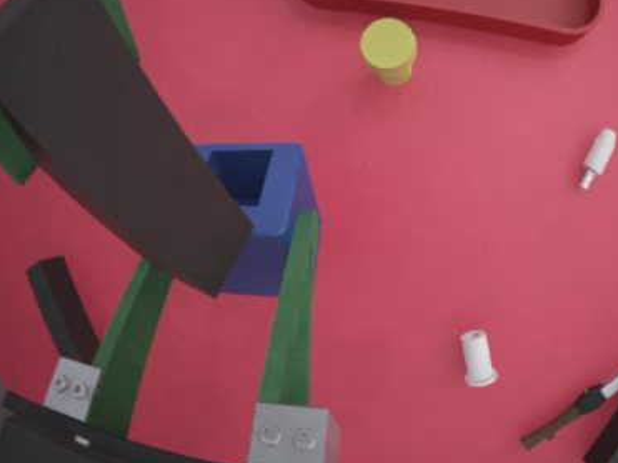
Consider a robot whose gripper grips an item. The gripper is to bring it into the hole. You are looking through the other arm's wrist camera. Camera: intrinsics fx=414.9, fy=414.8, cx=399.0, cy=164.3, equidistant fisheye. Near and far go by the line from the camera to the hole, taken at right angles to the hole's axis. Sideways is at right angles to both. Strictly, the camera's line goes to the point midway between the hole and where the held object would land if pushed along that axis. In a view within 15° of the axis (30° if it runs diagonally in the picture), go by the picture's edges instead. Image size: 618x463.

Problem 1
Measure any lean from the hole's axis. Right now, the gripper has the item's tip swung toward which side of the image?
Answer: Right

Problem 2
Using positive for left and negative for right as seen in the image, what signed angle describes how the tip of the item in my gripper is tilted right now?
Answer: -8°

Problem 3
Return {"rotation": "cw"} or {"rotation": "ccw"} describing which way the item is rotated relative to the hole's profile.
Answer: {"rotation": "cw"}

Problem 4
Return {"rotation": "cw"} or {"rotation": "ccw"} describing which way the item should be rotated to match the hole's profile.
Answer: {"rotation": "ccw"}

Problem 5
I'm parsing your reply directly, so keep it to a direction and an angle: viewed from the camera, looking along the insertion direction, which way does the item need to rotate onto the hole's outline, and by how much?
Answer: counterclockwise 19°

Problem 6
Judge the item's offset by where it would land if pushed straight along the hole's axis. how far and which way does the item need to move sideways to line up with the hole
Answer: 19.1 mm right

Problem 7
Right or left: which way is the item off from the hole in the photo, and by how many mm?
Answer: Left, 19.1 mm

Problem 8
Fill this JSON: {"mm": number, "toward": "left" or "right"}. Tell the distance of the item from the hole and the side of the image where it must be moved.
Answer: {"mm": 19.1, "toward": "right"}

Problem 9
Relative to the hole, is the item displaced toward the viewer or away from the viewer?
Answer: Toward the viewer
